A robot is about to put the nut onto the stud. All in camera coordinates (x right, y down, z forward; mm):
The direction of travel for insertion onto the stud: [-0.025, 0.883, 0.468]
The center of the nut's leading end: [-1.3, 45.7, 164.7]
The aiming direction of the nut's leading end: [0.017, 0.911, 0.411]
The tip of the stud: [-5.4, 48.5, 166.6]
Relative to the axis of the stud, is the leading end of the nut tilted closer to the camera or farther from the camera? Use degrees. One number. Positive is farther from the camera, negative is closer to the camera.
-4

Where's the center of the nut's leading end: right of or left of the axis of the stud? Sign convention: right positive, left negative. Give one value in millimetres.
4.0

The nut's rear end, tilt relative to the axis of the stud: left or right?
Left

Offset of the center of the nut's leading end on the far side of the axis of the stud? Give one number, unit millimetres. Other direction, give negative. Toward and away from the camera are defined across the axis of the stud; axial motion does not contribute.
-0.3
